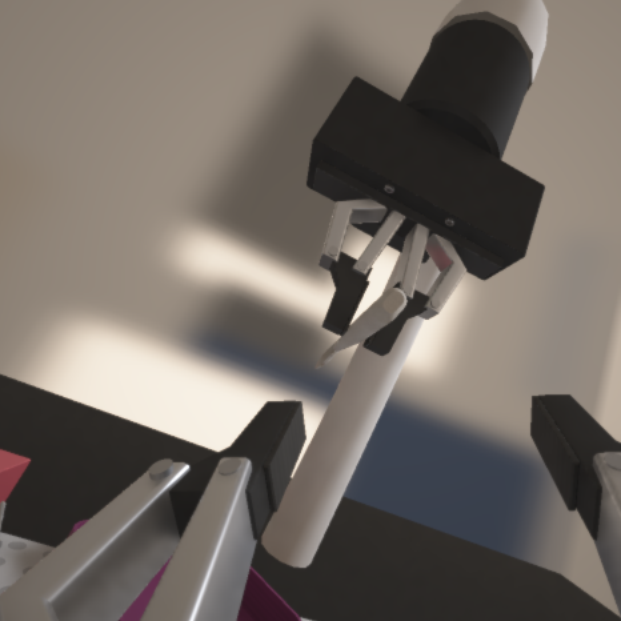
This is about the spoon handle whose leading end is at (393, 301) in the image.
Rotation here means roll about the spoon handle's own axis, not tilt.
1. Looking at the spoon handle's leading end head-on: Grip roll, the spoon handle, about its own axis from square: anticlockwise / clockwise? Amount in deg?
clockwise, 18.4 degrees

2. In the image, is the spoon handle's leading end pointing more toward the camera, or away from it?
toward

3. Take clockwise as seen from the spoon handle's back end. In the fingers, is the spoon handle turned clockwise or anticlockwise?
anticlockwise

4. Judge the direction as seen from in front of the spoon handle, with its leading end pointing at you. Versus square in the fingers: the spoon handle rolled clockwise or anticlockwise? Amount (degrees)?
clockwise, 18.4 degrees
